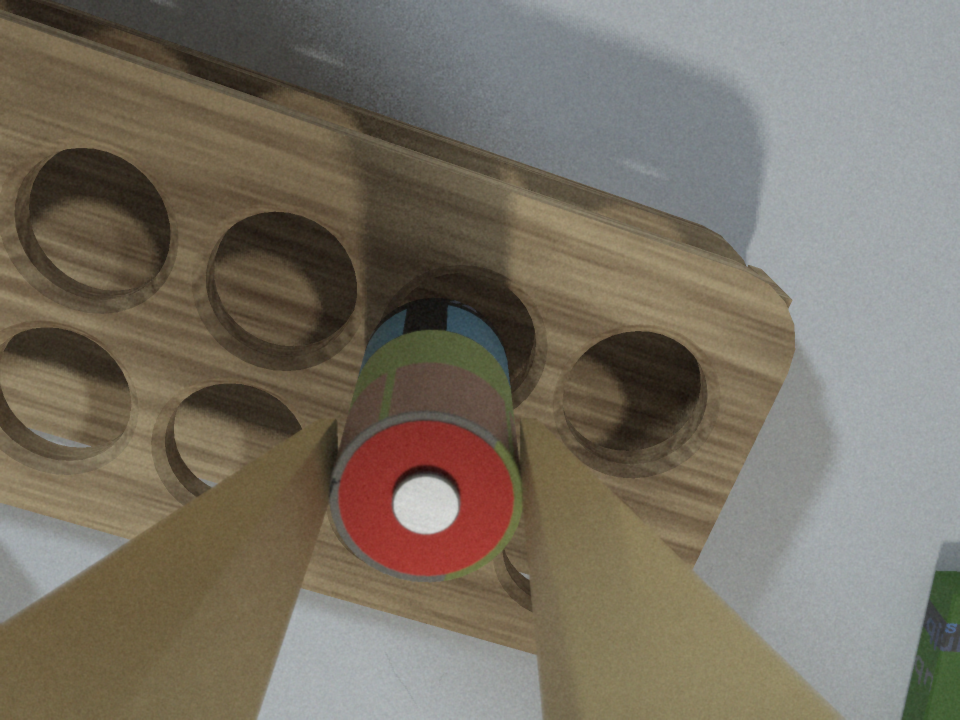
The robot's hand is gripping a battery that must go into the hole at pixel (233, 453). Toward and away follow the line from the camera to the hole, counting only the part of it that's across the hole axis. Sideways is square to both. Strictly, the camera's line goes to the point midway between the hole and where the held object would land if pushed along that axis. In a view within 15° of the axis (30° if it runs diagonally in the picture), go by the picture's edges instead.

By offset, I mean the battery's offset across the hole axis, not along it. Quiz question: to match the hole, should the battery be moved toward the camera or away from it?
Away from it
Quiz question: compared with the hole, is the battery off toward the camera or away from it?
Toward it
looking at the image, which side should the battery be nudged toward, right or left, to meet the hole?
left
